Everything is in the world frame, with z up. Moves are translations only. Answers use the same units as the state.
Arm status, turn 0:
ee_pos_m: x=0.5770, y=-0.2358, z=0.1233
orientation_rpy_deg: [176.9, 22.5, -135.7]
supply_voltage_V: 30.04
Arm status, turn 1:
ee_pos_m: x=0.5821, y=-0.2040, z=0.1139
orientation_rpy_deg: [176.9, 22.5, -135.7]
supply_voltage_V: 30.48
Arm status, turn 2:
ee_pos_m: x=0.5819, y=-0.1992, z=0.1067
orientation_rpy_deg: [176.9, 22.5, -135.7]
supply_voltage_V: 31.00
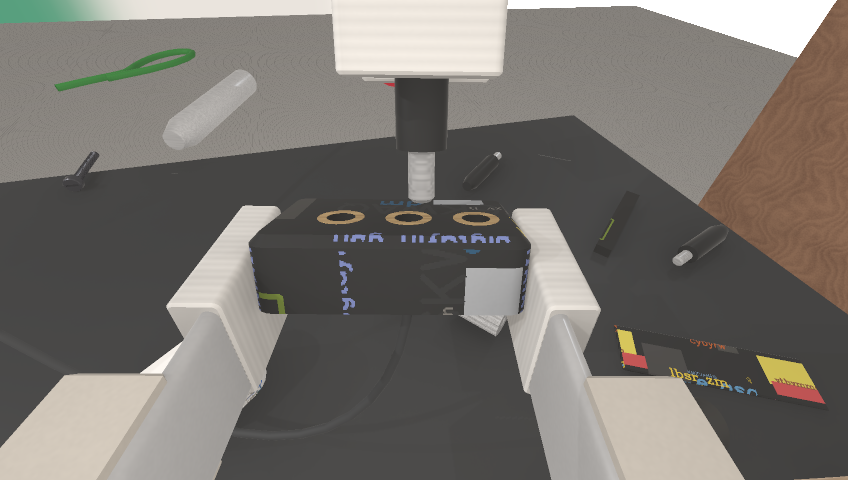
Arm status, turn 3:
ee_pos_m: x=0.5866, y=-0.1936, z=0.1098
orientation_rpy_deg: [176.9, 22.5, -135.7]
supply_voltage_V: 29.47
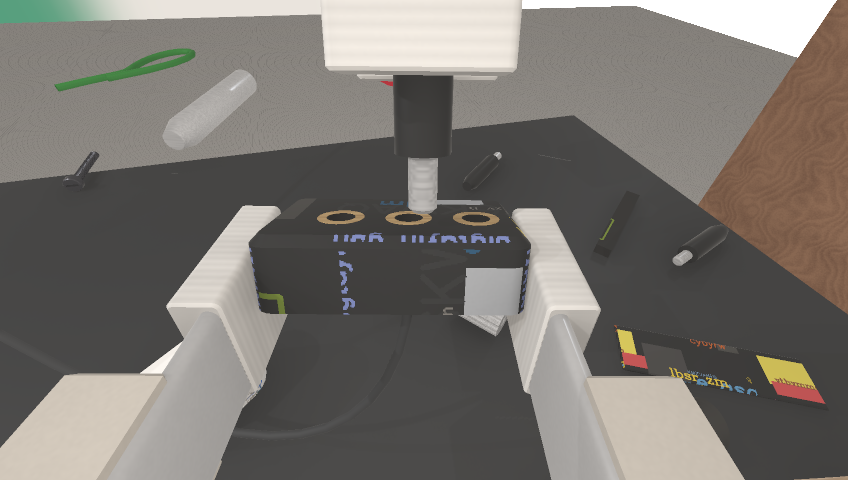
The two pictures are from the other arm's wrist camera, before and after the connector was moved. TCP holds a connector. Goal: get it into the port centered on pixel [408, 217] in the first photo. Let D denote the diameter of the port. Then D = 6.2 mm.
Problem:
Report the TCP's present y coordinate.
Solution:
-0.1936
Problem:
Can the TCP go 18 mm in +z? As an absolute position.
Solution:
x=0.5866, y=-0.1936, z=0.1278
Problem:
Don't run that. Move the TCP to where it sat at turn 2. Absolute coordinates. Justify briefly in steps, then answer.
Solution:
Now at x=0.5866, y=-0.1936, z=0.1098
Move by x=-0.0047, y=-0.0056, z=-0.0031
x: 0.5866 - 0.0047 = 0.5819
y: -0.1936 - 0.0056 = -0.1992
z: 0.1098 - 0.0031 = 0.1067
So: x=0.5819, y=-0.1992, z=0.1067
